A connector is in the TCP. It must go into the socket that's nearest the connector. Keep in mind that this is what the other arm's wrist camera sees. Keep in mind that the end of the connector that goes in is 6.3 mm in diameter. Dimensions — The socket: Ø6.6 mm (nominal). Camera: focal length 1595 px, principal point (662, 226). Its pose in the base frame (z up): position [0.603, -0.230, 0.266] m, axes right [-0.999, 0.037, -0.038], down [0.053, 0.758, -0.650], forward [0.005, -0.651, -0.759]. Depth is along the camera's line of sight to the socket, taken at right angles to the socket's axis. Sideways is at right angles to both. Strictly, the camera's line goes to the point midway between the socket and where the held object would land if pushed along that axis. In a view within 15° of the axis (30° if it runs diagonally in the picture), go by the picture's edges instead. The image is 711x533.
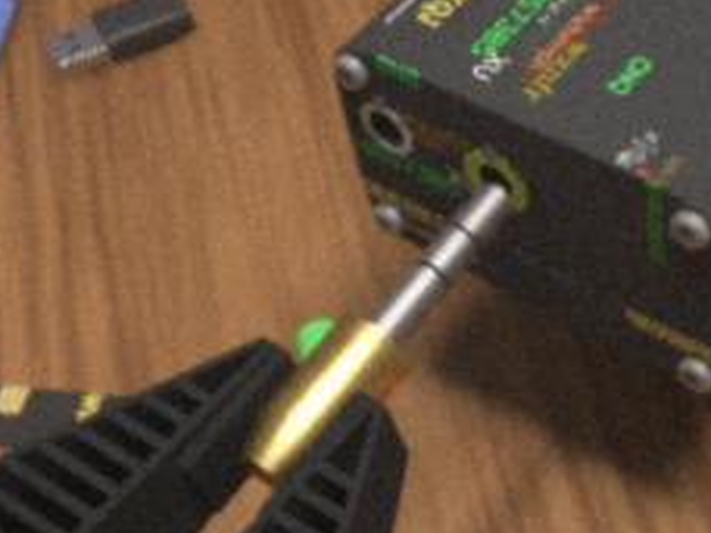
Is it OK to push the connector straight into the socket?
Not yet. Tilt the connector's rear end 2.6° left and 4.6° towards the camera, pivoting on its tip. Move the connector 2.0 mm left and 2.9 mm away from the camera. Then guide it straight in.
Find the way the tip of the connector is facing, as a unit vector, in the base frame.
[-0.58, -0.81, 0.09]
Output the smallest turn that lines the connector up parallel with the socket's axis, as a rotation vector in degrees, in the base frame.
[4, -3, 0]
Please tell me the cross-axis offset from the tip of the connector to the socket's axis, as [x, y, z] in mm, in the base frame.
[2.6, -1.8, -1.4]
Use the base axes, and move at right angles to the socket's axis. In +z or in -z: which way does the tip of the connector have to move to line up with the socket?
-z
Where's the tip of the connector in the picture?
(501, 194)
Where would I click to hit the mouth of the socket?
(495, 180)
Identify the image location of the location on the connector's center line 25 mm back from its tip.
(397, 317)
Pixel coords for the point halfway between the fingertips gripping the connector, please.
(336, 394)
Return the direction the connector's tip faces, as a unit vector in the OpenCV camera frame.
[0.54, -0.71, 0.46]
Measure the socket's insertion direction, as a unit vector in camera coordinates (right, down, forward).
[0.54, -0.65, 0.53]
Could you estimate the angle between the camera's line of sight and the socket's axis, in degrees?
60.7
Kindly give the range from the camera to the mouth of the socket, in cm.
24.2 cm
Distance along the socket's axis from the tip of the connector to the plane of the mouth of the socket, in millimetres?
2.6 mm
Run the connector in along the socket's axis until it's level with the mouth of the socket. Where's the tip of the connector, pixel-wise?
(511, 182)
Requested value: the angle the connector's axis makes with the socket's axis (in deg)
5.3
